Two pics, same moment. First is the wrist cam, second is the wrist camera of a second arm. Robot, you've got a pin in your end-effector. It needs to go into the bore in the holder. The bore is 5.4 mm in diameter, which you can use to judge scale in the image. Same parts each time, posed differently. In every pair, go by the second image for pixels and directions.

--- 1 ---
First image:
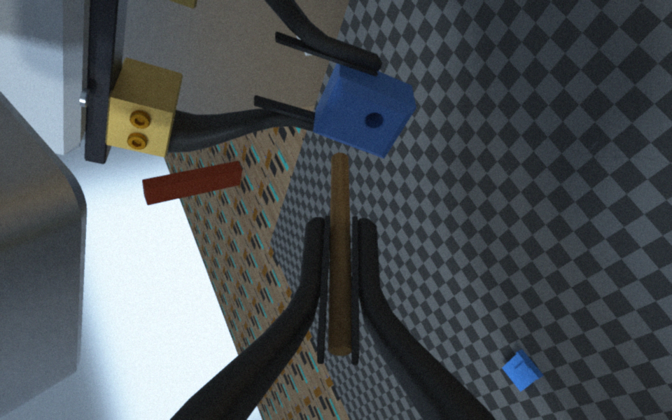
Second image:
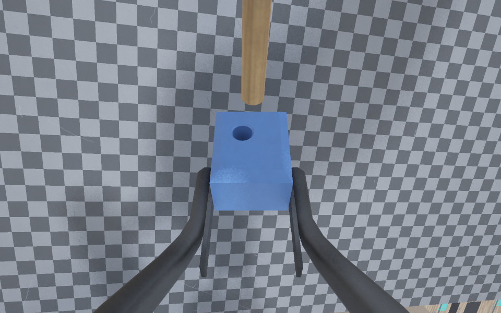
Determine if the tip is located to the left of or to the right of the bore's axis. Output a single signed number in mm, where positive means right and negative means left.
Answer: +2.4
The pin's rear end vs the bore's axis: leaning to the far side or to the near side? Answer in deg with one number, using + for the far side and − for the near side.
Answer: +2

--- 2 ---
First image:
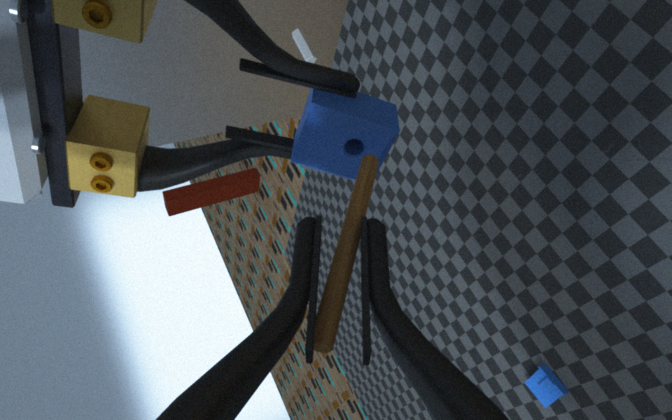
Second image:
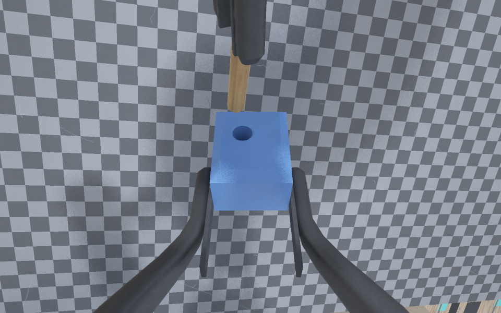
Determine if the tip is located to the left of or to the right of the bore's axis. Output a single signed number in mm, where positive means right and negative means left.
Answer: -1.5
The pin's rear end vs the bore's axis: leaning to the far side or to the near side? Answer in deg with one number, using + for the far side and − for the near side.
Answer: -10

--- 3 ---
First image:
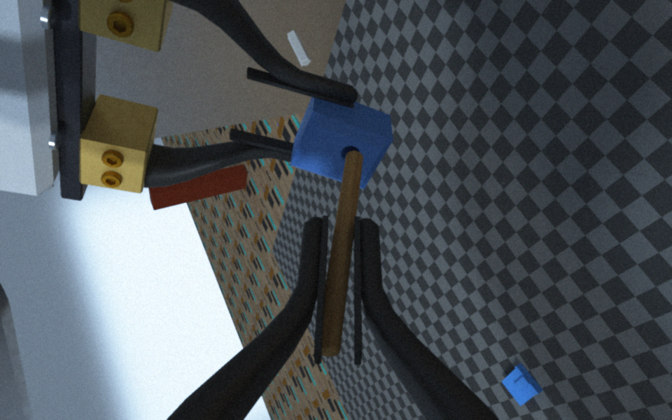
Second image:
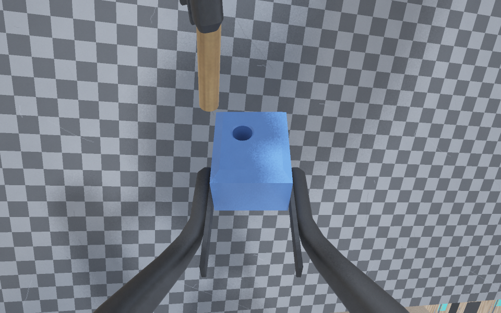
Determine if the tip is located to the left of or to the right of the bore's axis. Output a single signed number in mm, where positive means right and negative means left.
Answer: -7.8
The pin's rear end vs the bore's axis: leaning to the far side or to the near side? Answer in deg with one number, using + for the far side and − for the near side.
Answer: -4

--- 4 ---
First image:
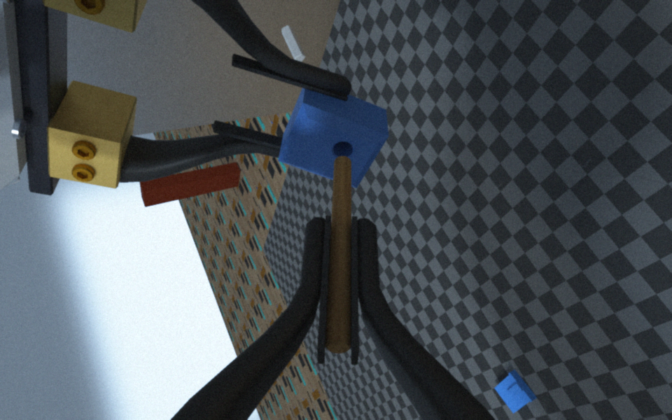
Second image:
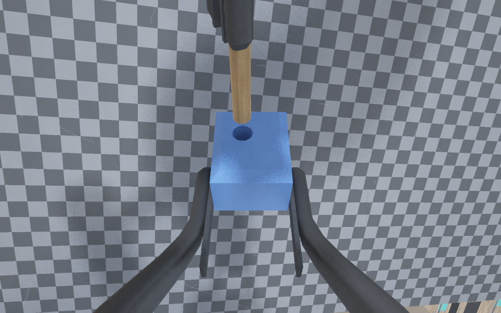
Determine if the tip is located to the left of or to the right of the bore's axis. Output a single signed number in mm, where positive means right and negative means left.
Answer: 0.0
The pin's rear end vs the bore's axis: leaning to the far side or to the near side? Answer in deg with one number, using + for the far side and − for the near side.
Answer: 0
